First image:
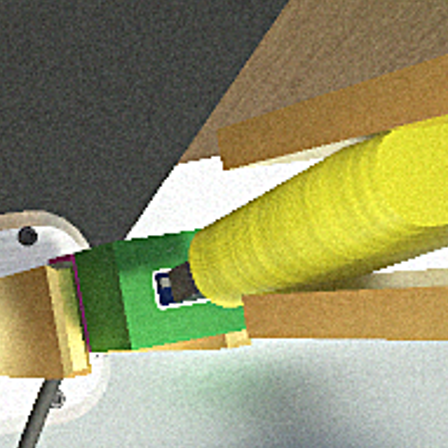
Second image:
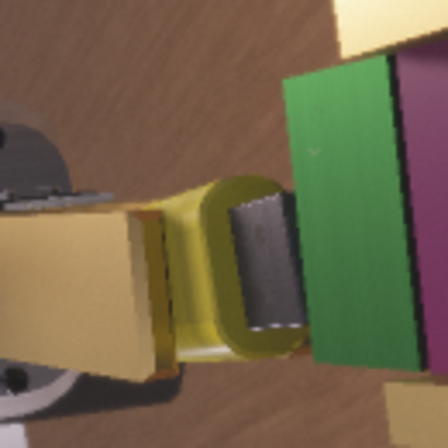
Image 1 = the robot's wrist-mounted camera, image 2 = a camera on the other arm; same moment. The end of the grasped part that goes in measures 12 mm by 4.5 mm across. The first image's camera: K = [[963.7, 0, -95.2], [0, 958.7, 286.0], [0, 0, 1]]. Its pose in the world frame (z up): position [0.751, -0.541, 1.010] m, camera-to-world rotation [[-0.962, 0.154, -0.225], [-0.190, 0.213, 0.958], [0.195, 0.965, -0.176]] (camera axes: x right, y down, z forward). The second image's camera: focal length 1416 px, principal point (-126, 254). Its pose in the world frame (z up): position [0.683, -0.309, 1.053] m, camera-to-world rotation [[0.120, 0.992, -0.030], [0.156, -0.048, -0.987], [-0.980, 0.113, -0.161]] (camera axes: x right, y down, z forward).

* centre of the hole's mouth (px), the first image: (194, 283)
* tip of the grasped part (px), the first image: (212, 281)
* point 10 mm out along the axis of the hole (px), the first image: (235, 277)
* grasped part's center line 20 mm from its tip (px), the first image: (294, 244)
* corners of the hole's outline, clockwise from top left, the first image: (153, 273), (229, 261), (234, 293), (159, 306)
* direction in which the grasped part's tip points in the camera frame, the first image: [-0.15, 0.20, 0.97]
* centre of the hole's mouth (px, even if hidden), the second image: (379, 211)
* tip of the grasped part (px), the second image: (315, 255)
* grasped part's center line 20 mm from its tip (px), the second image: (225, 272)
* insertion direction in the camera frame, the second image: [0.29, -0.02, -0.96]
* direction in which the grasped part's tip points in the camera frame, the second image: [0.16, -0.09, -0.98]
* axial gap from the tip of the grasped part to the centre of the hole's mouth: 9.6 mm
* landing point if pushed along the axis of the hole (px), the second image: (384, 252)
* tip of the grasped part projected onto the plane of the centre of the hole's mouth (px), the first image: (173, 287)
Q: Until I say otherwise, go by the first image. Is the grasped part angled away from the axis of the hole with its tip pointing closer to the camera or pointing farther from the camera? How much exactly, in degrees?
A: 4.8 degrees farther
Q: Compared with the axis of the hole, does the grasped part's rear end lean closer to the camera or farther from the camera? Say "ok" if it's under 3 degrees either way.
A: closer
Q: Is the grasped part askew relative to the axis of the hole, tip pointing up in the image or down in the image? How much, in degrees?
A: 7.4 degrees down
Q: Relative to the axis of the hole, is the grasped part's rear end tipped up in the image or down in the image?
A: up
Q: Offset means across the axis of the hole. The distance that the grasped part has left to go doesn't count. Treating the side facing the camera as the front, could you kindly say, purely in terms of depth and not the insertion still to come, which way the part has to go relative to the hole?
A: Toward the back
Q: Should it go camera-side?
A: No.
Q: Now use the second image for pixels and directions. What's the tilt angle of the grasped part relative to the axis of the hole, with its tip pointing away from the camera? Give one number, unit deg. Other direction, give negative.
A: -7.7
